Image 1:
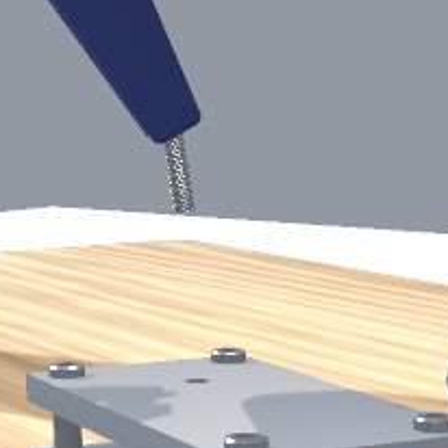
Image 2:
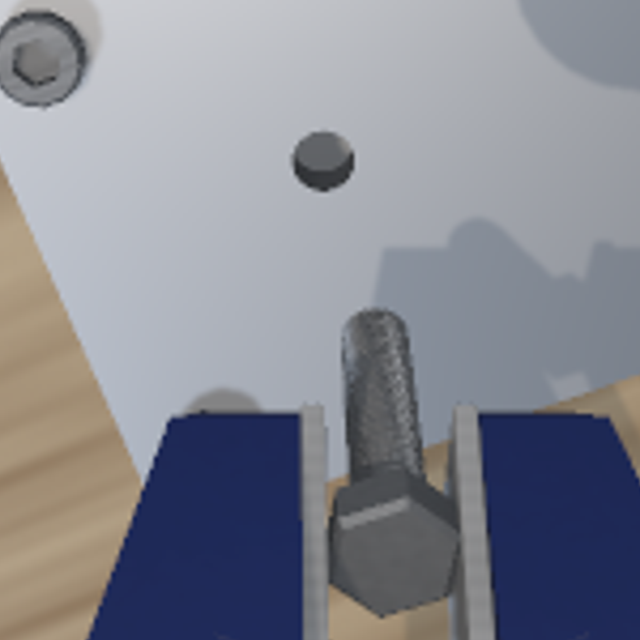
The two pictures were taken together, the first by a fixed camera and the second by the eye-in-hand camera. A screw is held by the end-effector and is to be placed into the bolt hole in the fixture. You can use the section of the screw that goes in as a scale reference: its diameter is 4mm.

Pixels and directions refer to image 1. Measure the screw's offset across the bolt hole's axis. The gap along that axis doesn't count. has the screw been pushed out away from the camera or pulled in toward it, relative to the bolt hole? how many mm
pulled in toward the camera, 2.5 mm

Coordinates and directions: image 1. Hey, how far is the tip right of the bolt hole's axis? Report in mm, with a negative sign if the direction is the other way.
-1.6

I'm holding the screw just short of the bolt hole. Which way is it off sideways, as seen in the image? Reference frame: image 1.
Left.
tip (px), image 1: (184, 211)
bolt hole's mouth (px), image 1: (197, 381)
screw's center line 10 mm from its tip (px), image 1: (175, 153)
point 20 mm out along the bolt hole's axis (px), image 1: (195, 264)
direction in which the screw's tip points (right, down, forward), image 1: [0.15, 0.99, 0.00]
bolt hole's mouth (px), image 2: (323, 161)
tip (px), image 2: (374, 336)
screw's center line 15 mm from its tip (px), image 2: (386, 478)
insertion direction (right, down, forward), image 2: [0.00, -0.38, 0.93]
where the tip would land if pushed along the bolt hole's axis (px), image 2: (356, 186)
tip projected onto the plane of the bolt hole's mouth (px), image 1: (187, 383)

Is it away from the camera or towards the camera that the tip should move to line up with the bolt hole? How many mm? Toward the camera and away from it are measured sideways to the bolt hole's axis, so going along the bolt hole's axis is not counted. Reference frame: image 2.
2.1 mm towards

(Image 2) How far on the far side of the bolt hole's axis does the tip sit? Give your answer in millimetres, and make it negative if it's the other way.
2.1
